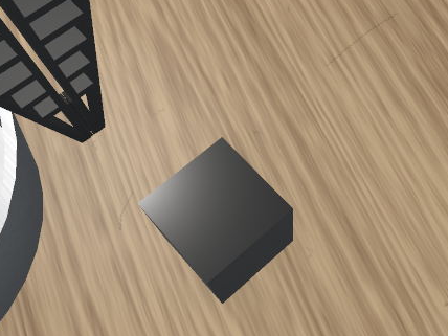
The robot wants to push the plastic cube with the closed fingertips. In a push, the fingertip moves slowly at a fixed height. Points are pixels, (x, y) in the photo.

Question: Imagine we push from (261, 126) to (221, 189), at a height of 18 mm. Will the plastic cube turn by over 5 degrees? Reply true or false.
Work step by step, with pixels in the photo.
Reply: In the photo, it goes mostly down.
The center of mass is at (222, 223).
The push's line passes left of the center of mass.
Pushing down, left of the center of mass, turns it counterclockwise.
Answer: true
